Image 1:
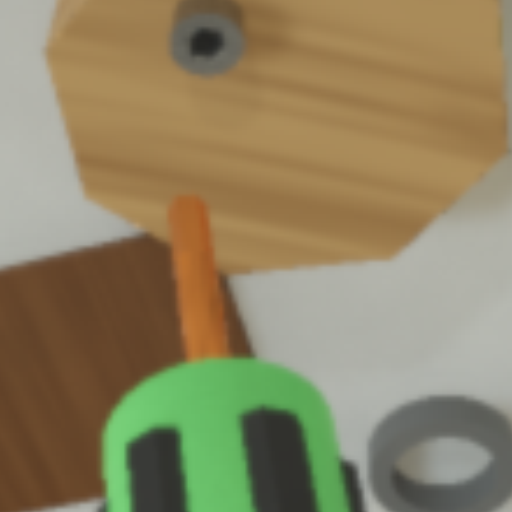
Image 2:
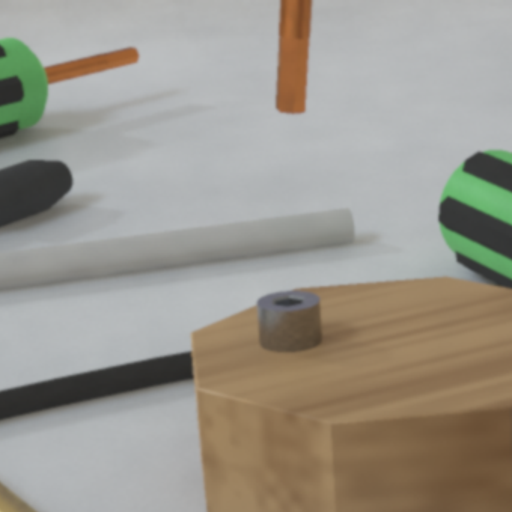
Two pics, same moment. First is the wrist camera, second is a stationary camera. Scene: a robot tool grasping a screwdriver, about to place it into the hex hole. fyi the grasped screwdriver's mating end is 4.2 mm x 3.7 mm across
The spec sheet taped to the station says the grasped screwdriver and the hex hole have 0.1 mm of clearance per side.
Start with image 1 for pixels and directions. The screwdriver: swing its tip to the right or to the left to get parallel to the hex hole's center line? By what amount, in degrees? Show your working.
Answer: Tip at (186, 207)
30 mm back along its center line: (213, 400)
If it were straight, that would be at (173, 394)
The difference has a component of 40.3 px to the right
At about 10.8 px/mm, that's 40.3 / 10.8 = 3.7 mm
Its tail end leans asin(3.7 / 30) = 7° that way, so its tip points to the left
Answer: right, 7 deg

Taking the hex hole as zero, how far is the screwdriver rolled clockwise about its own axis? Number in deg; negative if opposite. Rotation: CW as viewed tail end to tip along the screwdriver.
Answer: -14

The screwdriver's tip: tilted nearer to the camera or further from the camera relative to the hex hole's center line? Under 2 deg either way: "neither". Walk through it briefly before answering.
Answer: Tip at (186, 207)
30 mm back along its center line: (213, 400)
If it were straight, that would be at (173, 394)
The difference has a component of 5.5 px further from the camera
At about 7.82 px/mm, that's 5.5 / 7.82 = 0.7 mm
Its tail end leans asin(0.7 / 30) = 1° that way, so its tip points nearer to the camera
Answer: neither

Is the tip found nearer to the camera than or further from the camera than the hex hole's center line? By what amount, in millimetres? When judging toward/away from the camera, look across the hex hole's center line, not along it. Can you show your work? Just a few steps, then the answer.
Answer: Image 1: tip at (186, 207), hex hole at (206, 45)
Image 2: tip at (290, 111), hex hole at (288, 300)
Let g be the gap along the axis, d the offset away from image 1's camera, and s the offset to the right in image 1
s ≈ -0.9 mm
In image 1 it looks 17.7 mm out along the axis: 0.49 g + 0.87 d = 17.7
In image 2 it looks 25.1 mm out along the axis: 0.95 g - 0.26 d + 0.18 s = 25.1
Solving: g = 27.9 mm, d = 4.7 mm
Answer: further, 4.7 mm

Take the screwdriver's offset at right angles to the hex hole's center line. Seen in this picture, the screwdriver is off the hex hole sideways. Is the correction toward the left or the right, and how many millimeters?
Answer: Toward the right, 0.9 mm

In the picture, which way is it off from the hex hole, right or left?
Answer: left
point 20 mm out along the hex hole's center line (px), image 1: (200, 133)
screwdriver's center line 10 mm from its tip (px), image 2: (294, 36)
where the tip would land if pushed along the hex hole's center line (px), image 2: (302, 309)
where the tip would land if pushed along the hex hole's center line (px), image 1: (196, 76)
